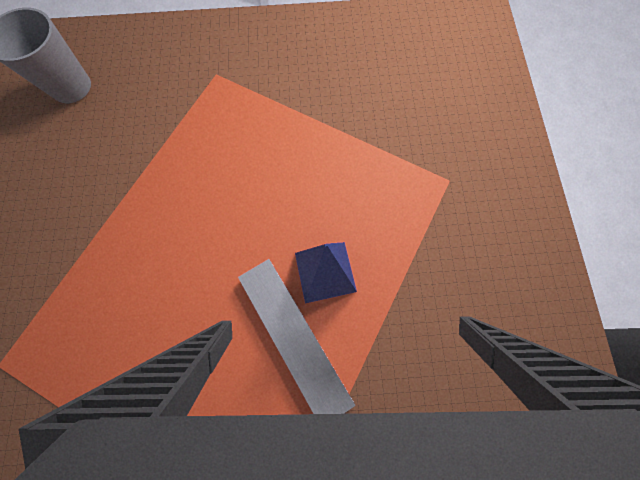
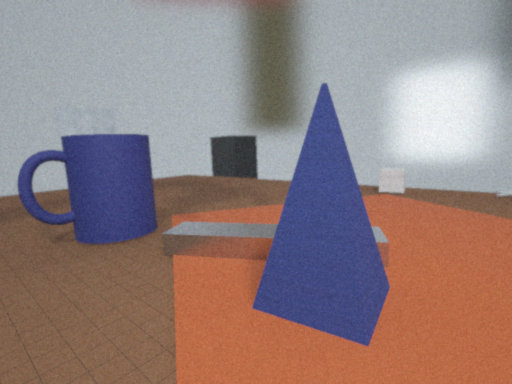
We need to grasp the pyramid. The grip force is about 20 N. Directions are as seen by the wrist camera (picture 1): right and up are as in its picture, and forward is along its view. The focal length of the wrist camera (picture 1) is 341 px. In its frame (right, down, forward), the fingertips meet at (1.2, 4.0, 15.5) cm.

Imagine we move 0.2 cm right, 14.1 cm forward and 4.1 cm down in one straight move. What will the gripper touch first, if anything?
Nothing
